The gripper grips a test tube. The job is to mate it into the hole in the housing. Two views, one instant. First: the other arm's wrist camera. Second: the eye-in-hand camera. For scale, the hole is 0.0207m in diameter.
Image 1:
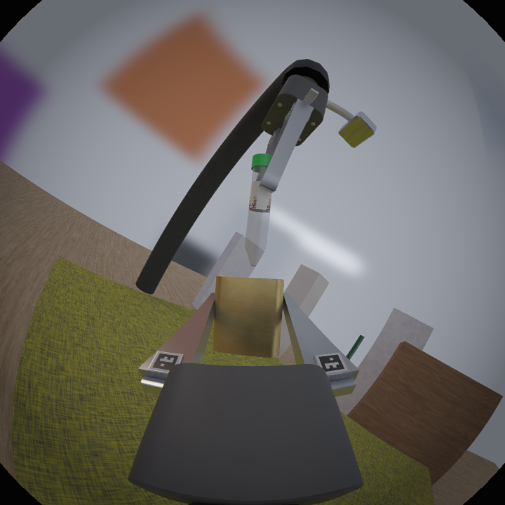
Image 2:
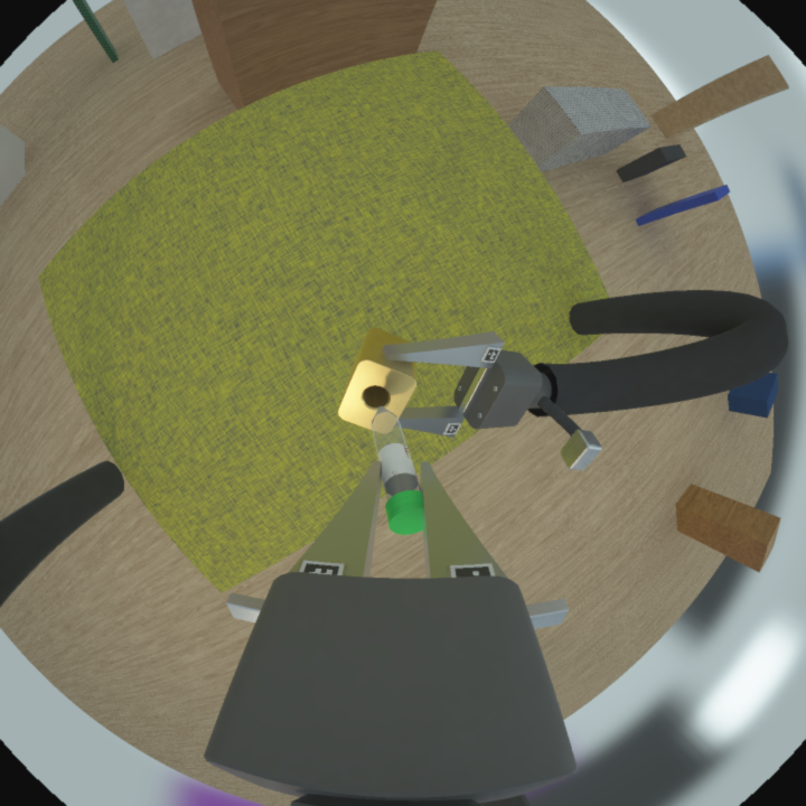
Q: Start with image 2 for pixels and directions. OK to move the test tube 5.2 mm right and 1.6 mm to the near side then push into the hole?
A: No. That move goes the wrong way. Tilt the test tube's tail end 12.3 deg left, pivoting on its tip. Shift the test tube 5.2 mm left and 1.6 mm to the near side. Then slide it straight in.
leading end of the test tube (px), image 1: [253, 265]
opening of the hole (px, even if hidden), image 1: [253, 278]
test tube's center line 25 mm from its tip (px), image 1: [256, 238]
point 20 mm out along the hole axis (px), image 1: [254, 257]
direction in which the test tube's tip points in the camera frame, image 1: [-0.11, 0.99, 0.07]
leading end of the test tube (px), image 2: [381, 409]
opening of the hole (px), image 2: [375, 398]
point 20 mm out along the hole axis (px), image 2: [373, 413]
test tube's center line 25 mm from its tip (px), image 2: [386, 429]
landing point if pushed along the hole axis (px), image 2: [382, 400]
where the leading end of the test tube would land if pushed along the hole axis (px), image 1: [252, 278]
